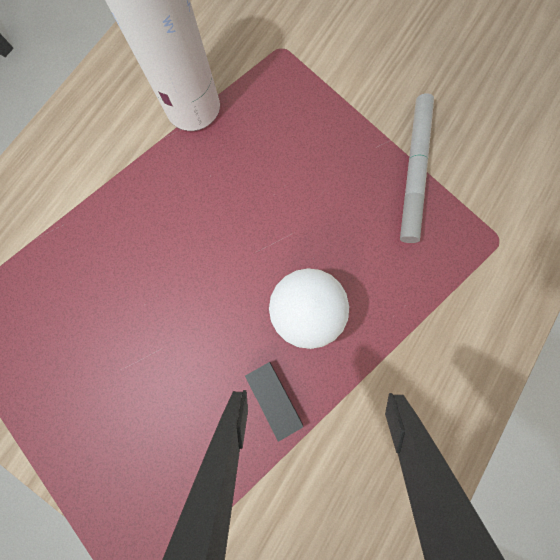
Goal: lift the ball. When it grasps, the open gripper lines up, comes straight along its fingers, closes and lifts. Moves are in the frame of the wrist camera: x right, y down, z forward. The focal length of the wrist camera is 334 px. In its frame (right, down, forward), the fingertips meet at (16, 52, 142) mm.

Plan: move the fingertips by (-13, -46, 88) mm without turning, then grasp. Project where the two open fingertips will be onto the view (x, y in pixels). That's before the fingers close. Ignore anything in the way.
(240, 287) and (326, 288)

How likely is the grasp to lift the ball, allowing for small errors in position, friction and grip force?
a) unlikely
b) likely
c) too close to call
a
